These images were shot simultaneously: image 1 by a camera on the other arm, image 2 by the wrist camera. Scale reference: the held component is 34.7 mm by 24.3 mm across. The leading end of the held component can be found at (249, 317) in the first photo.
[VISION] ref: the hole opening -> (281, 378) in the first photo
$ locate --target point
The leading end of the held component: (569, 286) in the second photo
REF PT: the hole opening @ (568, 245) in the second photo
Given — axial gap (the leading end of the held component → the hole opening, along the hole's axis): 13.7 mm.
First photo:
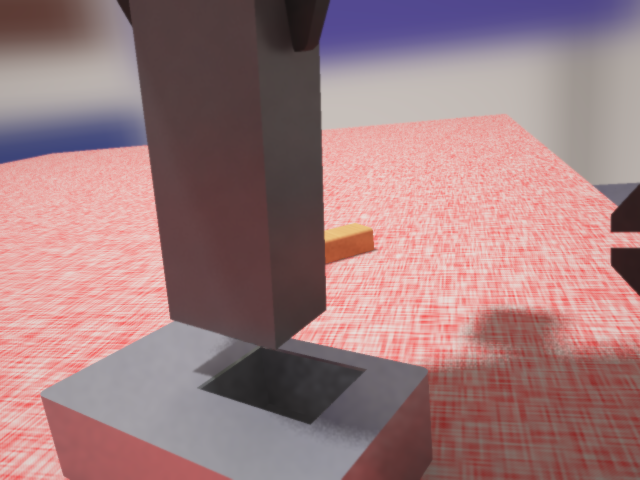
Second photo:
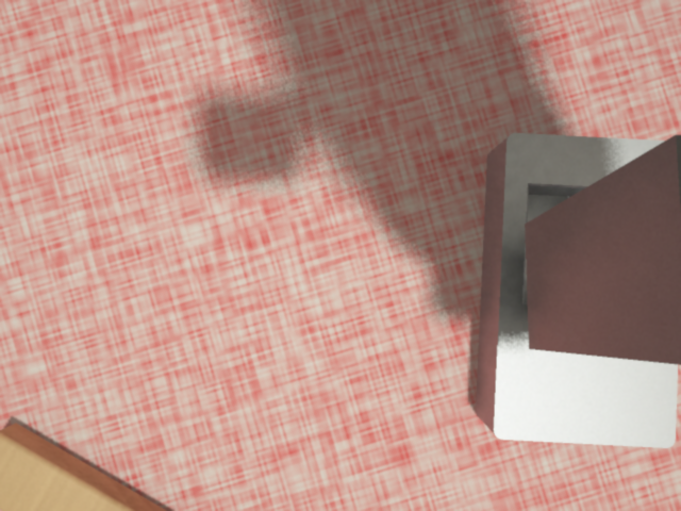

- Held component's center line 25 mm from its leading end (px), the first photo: (242, 229)
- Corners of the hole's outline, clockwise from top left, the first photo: (199, 387), (260, 345), (363, 369), (309, 422)
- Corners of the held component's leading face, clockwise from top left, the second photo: (527, 227), (607, 227), (613, 346), (531, 345)
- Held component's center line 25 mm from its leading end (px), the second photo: (606, 278)
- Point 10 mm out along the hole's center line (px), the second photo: (580, 244)
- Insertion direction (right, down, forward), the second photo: [0.00, 0.03, 1.00]
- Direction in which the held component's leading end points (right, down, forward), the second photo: [0.01, 0.12, 0.99]
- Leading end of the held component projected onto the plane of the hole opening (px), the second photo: (553, 285)
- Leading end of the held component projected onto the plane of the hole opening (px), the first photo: (256, 362)
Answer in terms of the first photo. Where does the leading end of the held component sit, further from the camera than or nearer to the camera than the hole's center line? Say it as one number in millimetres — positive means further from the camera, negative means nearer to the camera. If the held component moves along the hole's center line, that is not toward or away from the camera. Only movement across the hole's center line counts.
11.2
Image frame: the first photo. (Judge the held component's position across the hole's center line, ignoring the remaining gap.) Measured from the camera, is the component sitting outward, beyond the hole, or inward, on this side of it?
Outward
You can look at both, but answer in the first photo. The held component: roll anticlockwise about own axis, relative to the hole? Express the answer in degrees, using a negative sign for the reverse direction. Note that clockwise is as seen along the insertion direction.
3
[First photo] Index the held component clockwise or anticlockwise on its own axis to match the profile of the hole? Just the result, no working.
Clockwise
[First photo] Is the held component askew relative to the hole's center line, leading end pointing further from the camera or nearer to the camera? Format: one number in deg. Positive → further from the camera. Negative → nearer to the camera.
3
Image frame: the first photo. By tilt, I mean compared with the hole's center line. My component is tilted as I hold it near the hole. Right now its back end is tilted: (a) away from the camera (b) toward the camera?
b
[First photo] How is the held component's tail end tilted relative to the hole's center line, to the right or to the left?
Right
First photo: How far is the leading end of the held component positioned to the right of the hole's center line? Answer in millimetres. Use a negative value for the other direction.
-6.1
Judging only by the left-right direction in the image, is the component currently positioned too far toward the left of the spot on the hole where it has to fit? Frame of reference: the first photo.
Yes
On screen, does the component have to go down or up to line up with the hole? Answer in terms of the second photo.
Up
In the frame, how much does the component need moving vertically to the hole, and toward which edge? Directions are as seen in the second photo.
11.6 mm, toward the top edge
